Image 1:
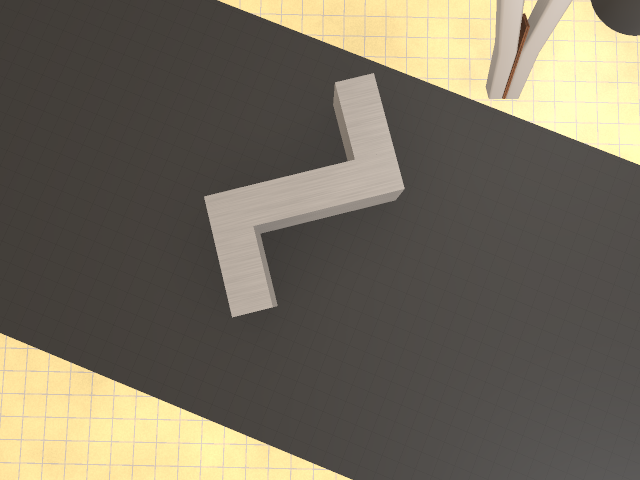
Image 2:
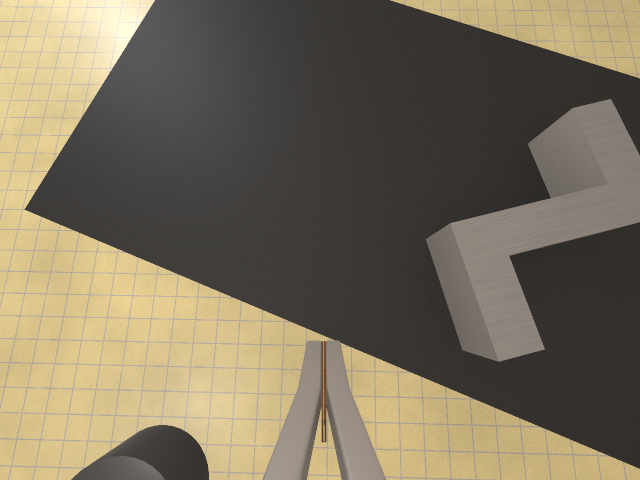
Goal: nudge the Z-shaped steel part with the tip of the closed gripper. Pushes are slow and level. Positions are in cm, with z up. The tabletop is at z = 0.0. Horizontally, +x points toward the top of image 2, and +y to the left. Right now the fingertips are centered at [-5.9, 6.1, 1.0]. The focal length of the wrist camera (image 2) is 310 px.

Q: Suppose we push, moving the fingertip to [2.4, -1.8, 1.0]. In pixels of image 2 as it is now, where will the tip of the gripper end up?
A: [475, 182]

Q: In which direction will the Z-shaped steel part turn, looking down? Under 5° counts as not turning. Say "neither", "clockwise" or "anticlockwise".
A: clockwise

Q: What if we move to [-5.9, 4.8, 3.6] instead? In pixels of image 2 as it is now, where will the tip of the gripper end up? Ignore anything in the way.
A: [357, 359]

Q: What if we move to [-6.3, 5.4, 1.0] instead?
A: [338, 357]
